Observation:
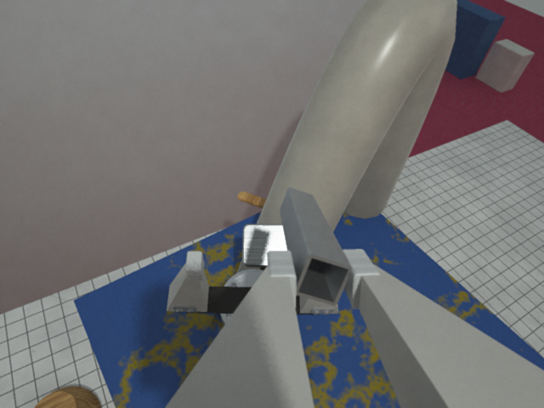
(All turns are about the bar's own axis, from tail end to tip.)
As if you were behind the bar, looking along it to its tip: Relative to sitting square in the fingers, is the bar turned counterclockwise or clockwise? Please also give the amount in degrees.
clockwise, 19.1°

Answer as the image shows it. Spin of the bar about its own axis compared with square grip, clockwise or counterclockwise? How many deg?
clockwise, 19.1°
